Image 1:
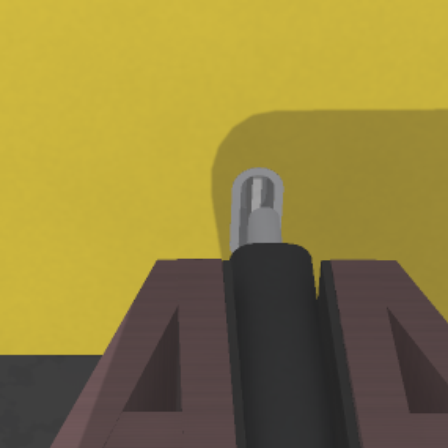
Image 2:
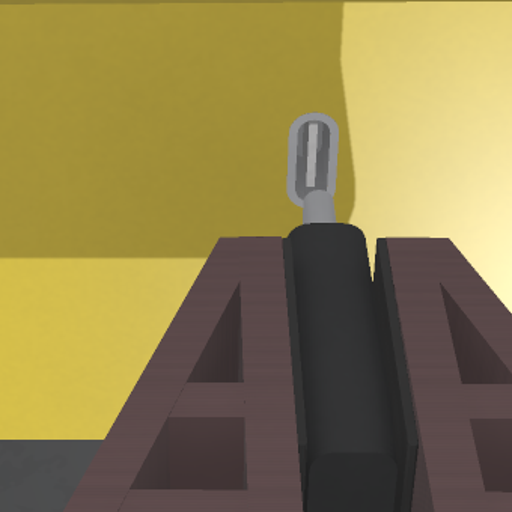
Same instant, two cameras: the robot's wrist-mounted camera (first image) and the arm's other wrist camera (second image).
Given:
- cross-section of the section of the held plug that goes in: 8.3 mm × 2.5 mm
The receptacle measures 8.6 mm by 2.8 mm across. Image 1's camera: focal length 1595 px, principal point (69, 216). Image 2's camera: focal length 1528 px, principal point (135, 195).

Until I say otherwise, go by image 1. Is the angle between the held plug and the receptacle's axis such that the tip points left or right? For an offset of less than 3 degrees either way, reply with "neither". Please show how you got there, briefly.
Tip at (262, 247)
20 mm back along its center line: (277, 420)
If it were straight, that would be at (280, 420)
The difference has a component of 2.2 px left
At about 14.28 px/mm, that's 2.2 / 14.28 = 0.2 mm
Its rear end leans asin(0.2 / 20) = 1° that way, so its tip points right
Final answer: neither

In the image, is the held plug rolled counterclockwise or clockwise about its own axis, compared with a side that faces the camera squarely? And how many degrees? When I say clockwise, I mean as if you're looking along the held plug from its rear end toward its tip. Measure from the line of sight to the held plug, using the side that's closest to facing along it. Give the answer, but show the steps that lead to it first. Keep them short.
Across its tip, its midline runs from (246, 246) to (277, 247)
Square to the camera, that would run from (246, 248) to (277, 245)
So it's rolled about 7° clockwise
Final answer: Clockwise, 7 degrees

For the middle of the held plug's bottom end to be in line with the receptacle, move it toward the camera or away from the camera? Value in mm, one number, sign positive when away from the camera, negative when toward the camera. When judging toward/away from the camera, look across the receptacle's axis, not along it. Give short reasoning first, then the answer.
Image 1: tip at (262, 247), receptacle at (256, 216)
Image 2: tip at (316, 228), receptacle at (312, 161)
Let g be the gap along the axis, d the offset away from image 1's camera, and s the offset to the right in image 1
s ≈ 0.2 mm
In image 1 it looks 2.5 mm out along the axis: 0.6 g + 0.8 d = 2.5
In image 2 it looks 5.7 mm out along the axis: 0.57 g - 0.82 d = 5.7
Solving: g = 7.0 mm, d = -2.1 mm
Final answer: 2.1
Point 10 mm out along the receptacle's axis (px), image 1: (263, 291)
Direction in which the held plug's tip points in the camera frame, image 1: [0.04, -0.59, 0.80]
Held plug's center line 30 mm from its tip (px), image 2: (347, 491)
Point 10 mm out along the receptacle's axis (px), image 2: (319, 230)
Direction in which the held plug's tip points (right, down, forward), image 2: [0.03, -0.58, 0.81]
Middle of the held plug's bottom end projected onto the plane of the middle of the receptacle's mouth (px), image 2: (311, 180)
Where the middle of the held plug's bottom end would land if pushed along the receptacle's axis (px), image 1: (256, 196)
